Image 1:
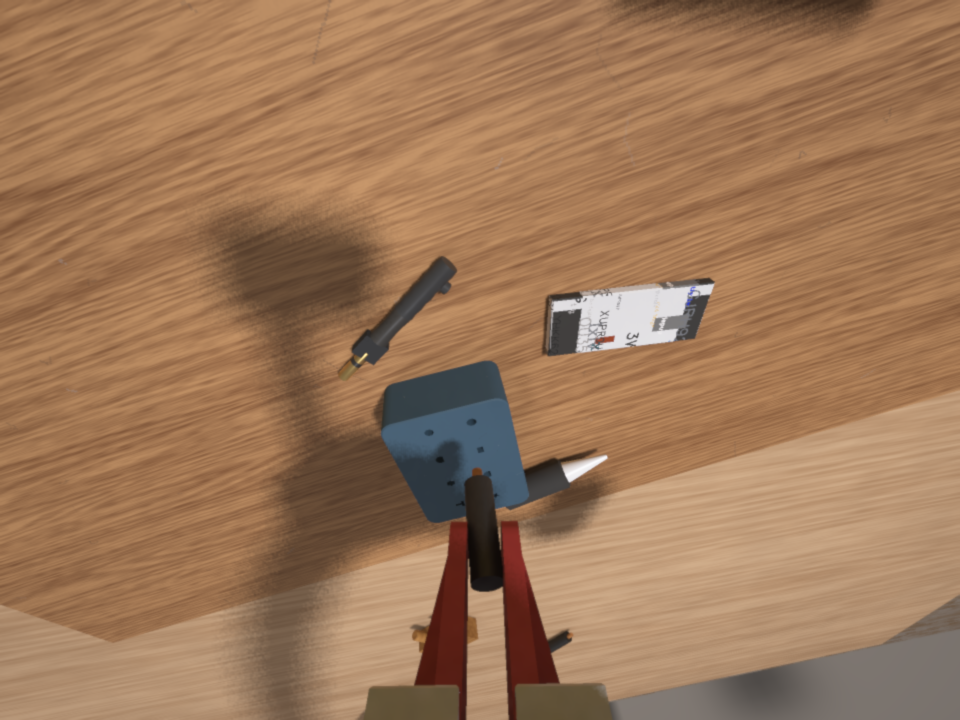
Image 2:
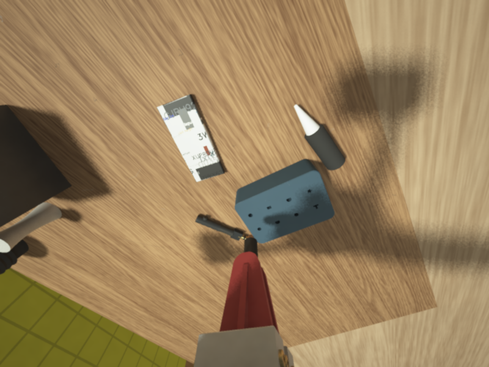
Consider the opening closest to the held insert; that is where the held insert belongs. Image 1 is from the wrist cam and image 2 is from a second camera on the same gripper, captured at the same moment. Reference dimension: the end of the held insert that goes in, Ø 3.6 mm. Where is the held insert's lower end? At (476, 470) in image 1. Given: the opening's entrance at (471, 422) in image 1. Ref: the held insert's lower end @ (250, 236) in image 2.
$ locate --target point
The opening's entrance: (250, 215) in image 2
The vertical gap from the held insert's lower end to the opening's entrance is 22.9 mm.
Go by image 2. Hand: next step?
Tilt the held insert's tail end 3° closer to the camera, pivoting on its tip. Move the held insert 1 mm closer to the camera. Then push it straight in.
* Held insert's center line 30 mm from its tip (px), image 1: (485, 558)
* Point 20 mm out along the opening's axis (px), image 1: (478, 463)
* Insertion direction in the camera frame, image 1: [-0.14, -0.60, 0.79]
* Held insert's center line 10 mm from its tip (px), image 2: (250, 247)
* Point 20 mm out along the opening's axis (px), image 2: (250, 232)
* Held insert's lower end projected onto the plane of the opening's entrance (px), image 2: (250, 216)
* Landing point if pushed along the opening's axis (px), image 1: (469, 421)

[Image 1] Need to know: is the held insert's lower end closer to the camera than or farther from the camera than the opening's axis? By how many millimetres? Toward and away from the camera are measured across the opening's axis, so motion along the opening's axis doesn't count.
0 mm
